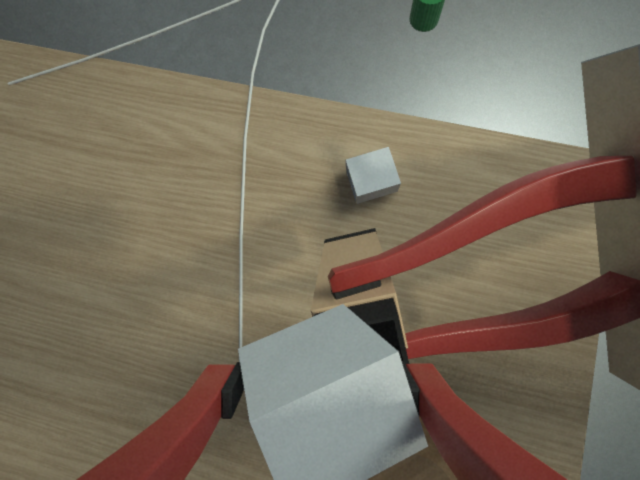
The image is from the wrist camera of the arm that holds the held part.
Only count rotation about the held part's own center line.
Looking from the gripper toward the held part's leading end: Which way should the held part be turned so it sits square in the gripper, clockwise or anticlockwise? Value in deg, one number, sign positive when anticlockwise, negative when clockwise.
-19
